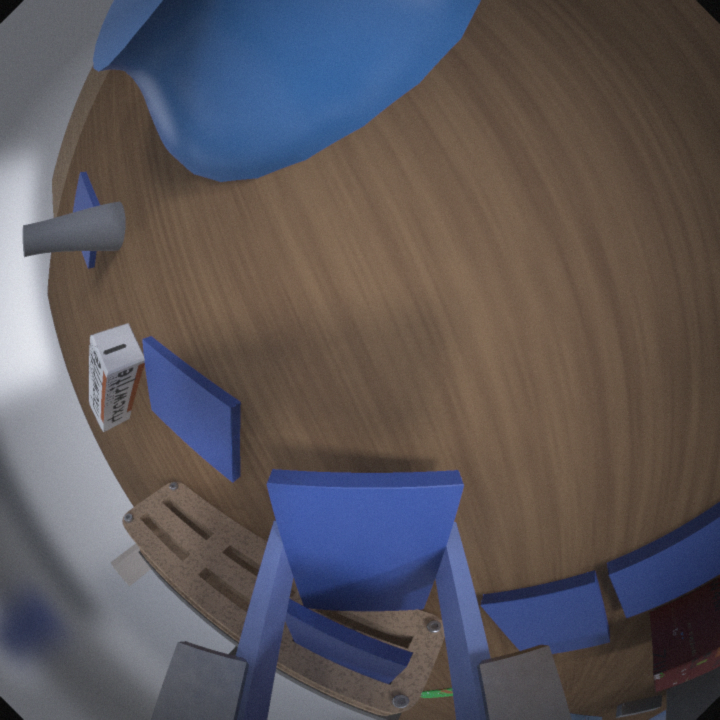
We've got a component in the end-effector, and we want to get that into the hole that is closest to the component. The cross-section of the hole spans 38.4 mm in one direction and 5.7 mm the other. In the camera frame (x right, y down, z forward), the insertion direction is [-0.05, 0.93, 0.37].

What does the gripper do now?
Swing the component's rear end 3° to the right, pivoting on its leading end. Twist it 25° clockwise, as seen from its rear end. Move the component 1.0 mm to the right and 0.6 mm away from the viewer. Then slide it straight in.
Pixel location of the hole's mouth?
(363, 625)
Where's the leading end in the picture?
(364, 605)
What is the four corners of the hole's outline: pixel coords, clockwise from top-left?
(321, 599), (413, 636), (408, 648), (314, 610)
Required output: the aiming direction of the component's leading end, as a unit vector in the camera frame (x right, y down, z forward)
[0.00, 0.94, 0.35]
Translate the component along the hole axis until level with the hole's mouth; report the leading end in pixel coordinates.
(360, 626)
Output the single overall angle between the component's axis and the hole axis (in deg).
4
